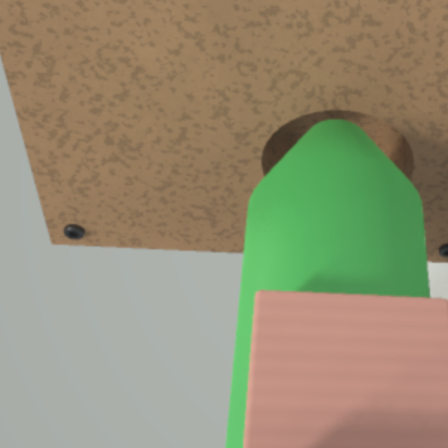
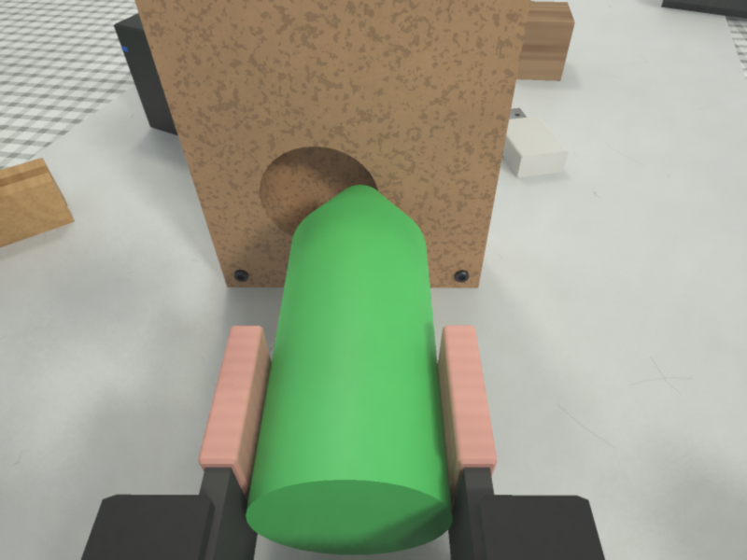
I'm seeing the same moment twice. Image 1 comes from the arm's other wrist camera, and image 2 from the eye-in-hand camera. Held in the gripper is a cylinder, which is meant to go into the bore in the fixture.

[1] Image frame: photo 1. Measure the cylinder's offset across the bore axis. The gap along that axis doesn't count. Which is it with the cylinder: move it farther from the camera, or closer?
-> Move it farther from the camera, 10.6 mm.
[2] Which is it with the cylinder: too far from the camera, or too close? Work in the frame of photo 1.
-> Too close to the camera, 10.6 mm.
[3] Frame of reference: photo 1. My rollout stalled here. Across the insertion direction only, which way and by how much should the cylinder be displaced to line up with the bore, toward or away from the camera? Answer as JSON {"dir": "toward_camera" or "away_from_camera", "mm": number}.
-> {"dir": "away_from_camera", "mm": 10.6}
